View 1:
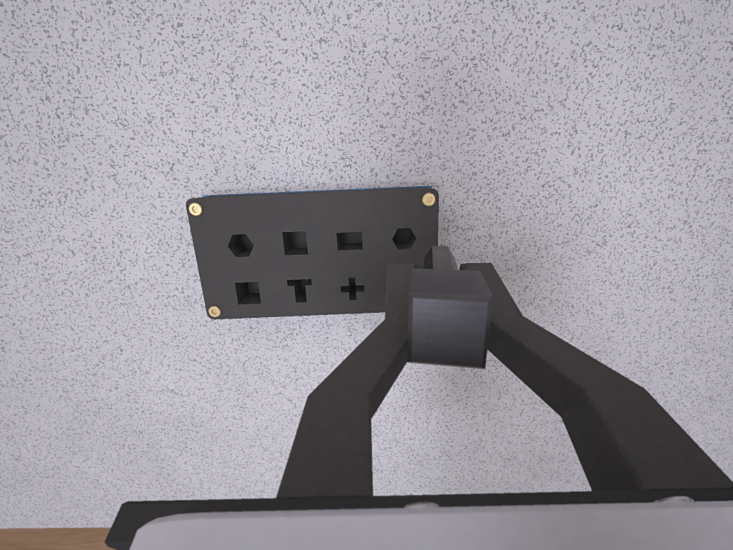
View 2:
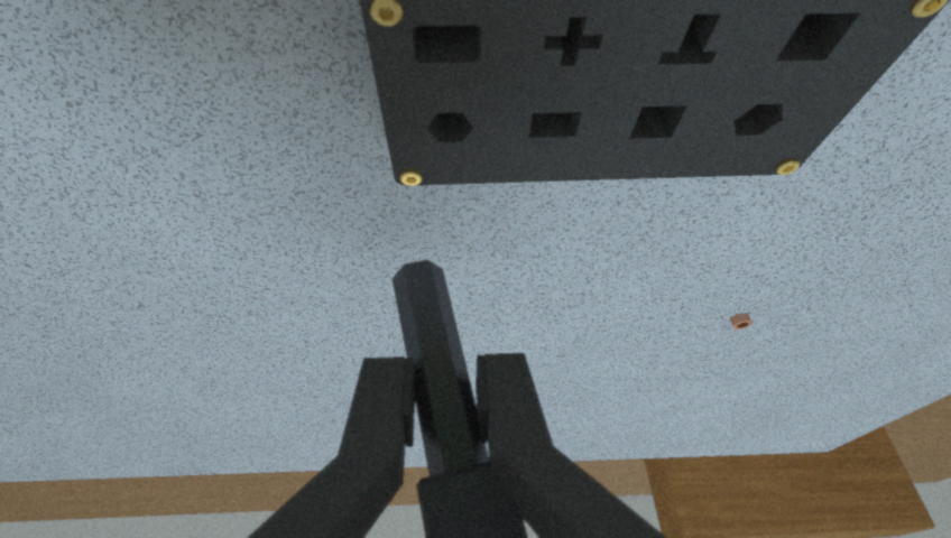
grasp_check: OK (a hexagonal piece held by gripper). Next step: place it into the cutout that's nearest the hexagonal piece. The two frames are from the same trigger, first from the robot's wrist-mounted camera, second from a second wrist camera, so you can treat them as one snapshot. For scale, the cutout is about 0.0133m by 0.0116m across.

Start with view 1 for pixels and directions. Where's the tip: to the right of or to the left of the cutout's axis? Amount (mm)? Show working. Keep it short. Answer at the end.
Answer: Tip at [439, 258], cutout at [404, 238]
Gap along the axis ≈ 44.6 mm
Pushed straight in, it lands at [421, 238]
Its miss has a component of 17.0 px to the right
Scale that way ≈ 1.86 px/mm
Offset = 17.0 / 1.86 = 9.1 mm
Final answer: Right, 9.1 mm
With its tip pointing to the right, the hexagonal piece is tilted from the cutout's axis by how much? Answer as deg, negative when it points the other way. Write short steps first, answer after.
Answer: Tip at [439, 258]
50 mm back along its center line: [444, 304]
If it were straight, that would be at [481, 304]
The difference has a component of 35.9 px to the left
At about 3.8 px/mm, that's 35.9 / 3.8 = 9.4 mm
Its rear end leans asin(9.4 / 50) = 11° that way, so its tip points to the right
Final answer: 11
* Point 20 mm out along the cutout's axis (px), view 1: [409, 246]
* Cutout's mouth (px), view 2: [450, 128]
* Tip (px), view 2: [416, 270]
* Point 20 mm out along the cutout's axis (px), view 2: [452, 186]
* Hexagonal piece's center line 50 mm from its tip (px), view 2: [465, 493]
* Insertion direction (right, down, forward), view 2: [-0.05, -0.88, 0.46]
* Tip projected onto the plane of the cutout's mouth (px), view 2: [417, 128]
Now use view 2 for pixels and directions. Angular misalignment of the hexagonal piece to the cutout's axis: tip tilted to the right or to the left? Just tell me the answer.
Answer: Left
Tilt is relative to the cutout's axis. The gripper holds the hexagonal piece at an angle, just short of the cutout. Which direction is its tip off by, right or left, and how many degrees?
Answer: Left, 11 degrees
